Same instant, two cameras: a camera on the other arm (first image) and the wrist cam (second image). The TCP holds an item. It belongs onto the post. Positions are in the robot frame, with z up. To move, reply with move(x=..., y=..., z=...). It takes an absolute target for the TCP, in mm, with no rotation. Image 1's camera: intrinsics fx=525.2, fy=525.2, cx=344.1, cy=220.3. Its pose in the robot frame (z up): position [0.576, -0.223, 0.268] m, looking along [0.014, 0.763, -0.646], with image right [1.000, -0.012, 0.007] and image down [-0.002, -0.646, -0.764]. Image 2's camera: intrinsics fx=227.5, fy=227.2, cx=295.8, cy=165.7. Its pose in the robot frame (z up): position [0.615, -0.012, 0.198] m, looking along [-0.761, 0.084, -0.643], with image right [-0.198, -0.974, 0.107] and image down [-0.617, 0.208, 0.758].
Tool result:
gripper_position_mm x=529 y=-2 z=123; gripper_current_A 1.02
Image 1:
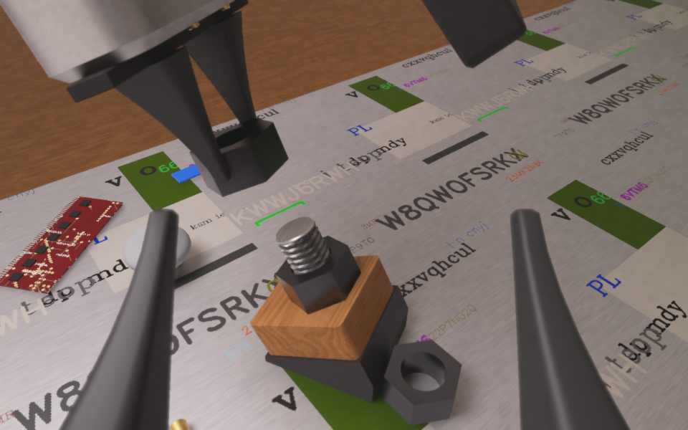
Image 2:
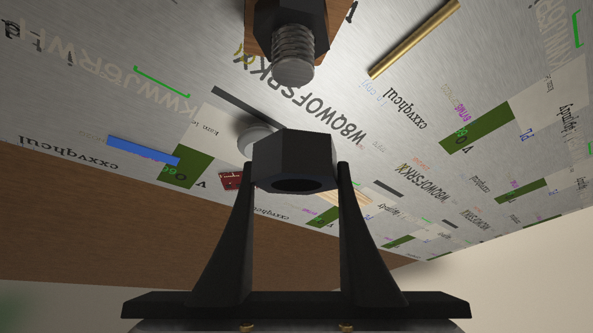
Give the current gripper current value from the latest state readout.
1.02 A

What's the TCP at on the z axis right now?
123 mm
